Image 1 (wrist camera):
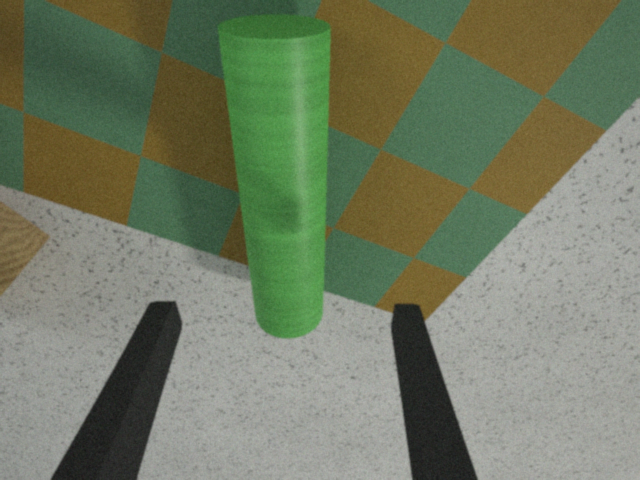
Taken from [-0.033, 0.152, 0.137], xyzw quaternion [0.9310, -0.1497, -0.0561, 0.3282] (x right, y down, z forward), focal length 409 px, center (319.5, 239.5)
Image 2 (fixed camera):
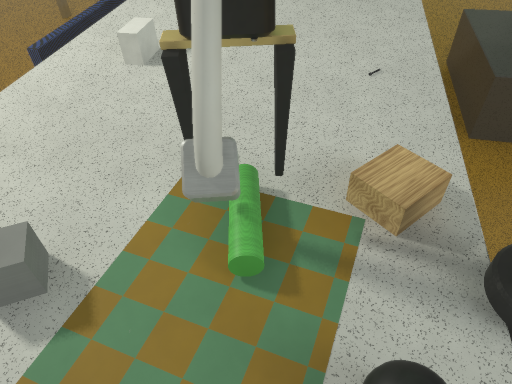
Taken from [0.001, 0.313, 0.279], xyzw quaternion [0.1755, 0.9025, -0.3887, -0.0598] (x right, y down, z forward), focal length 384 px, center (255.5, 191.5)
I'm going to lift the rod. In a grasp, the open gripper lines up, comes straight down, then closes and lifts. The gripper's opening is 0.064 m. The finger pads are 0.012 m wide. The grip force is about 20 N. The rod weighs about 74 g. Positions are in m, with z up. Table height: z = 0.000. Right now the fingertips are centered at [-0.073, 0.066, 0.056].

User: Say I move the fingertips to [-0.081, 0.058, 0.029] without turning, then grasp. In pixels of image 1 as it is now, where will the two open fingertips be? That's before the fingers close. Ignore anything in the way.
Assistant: [190, 275] and [365, 276]

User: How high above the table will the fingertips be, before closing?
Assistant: 0.029 m

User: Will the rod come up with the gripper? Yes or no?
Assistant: No
